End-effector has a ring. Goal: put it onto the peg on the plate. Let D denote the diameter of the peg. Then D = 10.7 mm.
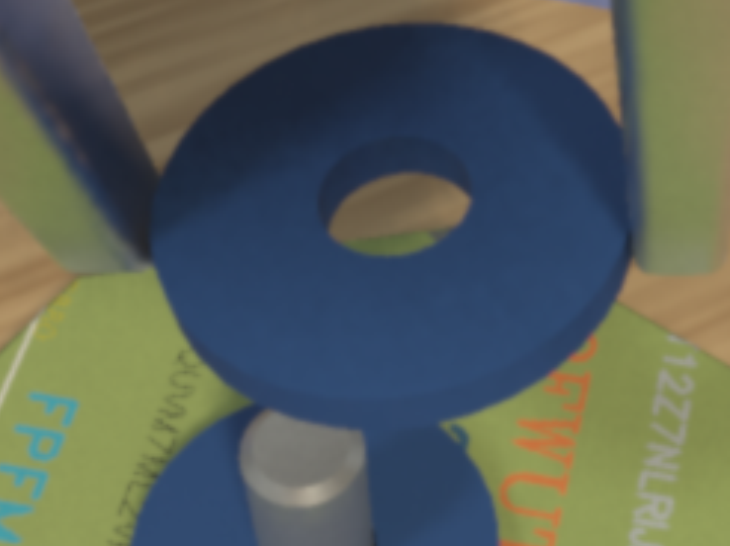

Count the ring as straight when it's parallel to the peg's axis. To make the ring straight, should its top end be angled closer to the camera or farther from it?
It should be angled closer to the camera.
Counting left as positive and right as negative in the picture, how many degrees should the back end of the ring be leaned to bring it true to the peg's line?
-6.5°
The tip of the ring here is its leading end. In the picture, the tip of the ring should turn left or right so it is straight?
left
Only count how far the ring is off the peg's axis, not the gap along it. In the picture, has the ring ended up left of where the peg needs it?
No
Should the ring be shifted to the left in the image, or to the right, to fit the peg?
It should be shifted to the left.
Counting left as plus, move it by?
9.7 mm
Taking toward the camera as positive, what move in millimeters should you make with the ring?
1.7 mm
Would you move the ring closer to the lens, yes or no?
Yes
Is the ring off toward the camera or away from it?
away
